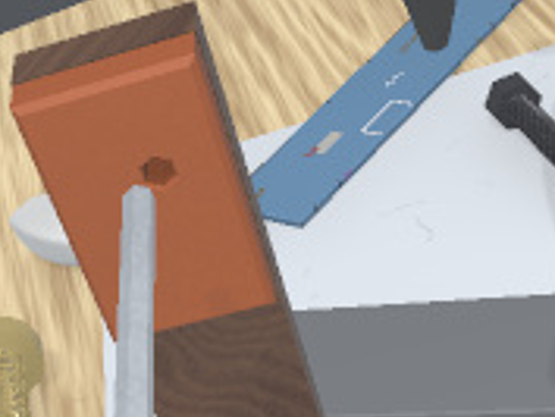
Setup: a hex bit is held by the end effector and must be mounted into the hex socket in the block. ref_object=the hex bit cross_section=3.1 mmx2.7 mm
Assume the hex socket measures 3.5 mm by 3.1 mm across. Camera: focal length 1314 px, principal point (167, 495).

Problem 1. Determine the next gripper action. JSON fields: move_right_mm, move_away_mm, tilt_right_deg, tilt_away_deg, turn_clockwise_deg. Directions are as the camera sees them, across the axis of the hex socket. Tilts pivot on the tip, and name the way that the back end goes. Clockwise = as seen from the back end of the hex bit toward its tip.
{"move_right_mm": 1.9, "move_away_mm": 2.7, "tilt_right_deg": 0, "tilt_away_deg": 0, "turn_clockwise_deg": -1}
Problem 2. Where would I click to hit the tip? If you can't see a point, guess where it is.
(139, 197)
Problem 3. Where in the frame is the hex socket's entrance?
(158, 173)
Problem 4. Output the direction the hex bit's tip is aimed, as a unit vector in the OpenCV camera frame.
[0.00, -0.72, 0.69]
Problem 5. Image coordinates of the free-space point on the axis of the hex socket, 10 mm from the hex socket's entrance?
(158, 231)
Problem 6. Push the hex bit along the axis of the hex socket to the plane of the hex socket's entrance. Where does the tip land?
(140, 149)
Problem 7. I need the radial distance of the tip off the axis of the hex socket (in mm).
3.2 mm
